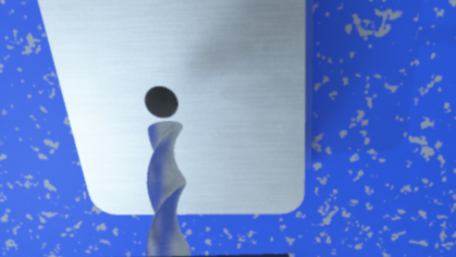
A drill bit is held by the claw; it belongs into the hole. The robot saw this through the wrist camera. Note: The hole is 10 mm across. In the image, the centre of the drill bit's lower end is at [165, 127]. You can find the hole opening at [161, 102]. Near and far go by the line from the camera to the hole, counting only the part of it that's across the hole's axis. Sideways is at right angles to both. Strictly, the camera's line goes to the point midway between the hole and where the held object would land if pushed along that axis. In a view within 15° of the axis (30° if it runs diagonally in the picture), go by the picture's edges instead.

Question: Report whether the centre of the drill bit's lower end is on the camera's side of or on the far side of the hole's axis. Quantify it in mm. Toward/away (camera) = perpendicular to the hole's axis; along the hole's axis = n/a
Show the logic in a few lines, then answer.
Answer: Leading end at [165, 127], hole at [161, 102]
Gap along the axis ≈ 17.9 mm
Pushed straight in, it lands at [176, 99]
Its miss has a component of 9.3 px towards the camera
Scale that way ≈ 3.16 px/mm
Offset = 9.3 / 3.16 = 2.9 mm
=> 2.9 mm to the camera's side

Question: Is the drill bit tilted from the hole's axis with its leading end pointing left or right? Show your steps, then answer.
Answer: Leading end at [165, 127]
30 mm back along its center line: [167, 200]
If it were straight, that would be at [141, 188]
The difference has a component of 28.3 px right
At about 4.44 px/mm, that's 28.3 / 4.44 = 6.4 mm
Its tail end leans asin(6.4 / 30) = 12° that way, so its leading end points left
=> left

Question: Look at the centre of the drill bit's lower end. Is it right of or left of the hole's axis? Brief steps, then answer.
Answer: Leading end at [165, 127], hole at [161, 102]
Gap along the axis ≈ 17.9 mm
Pushed straight in, it lands at [176, 99]
Its miss has a component of 12.8 px right
Scale that way ≈ 3.57 px/mm
Offset = 12.8 / 3.57 = 3.6 mm
=> right

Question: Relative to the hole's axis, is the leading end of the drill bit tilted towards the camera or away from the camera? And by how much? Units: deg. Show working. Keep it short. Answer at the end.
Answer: Leading end at [165, 127]
30 mm back along its center line: [167, 200]
If it were straight, that would be at [141, 188]
The difference has a component of 2.4 px away from the camera
At about 3.57 px/mm, that's 2.4 / 3.57 = 0.7 mm
Its tail end leans asin(0.7 / 30) = 1° that way, so its leading end points towards the camera
=> 1° towards

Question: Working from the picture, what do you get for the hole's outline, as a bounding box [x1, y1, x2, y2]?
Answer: [144, 85, 178, 118]

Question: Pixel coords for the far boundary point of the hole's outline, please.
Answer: [155, 116]

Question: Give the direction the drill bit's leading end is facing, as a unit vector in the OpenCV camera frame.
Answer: [-0.11, -0.72, 0.68]

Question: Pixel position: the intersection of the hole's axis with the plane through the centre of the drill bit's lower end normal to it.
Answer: [148, 131]
